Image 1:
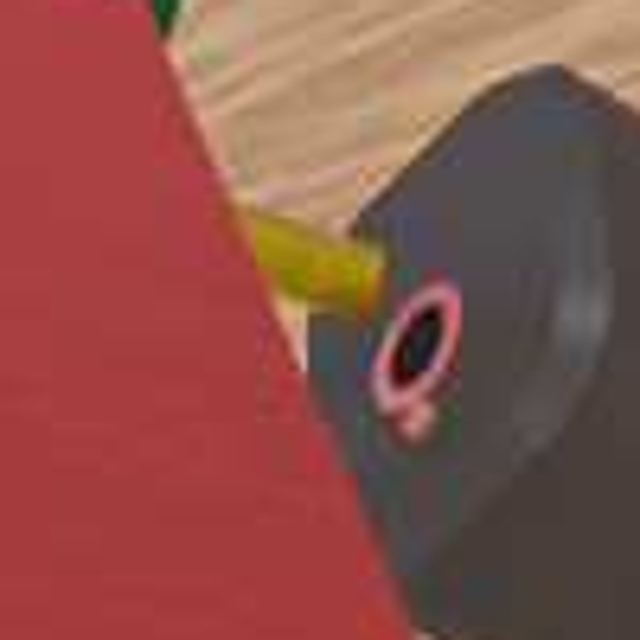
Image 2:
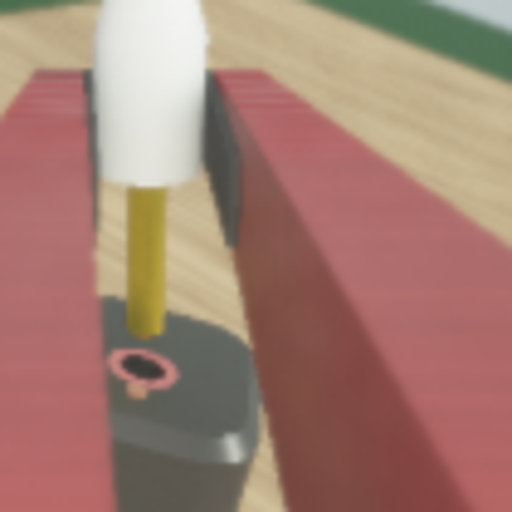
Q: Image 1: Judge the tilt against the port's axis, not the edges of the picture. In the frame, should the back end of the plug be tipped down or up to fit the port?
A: up
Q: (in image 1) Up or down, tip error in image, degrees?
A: Up 10°
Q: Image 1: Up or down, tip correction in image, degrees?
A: Down 10°
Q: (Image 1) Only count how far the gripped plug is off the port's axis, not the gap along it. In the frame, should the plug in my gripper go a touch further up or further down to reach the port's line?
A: down
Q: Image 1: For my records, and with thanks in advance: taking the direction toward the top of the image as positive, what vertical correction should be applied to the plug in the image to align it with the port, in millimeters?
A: -2 mm
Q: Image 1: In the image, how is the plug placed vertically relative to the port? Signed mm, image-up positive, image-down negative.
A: +2 mm
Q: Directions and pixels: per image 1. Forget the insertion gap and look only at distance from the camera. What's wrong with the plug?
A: Too far from the camera.
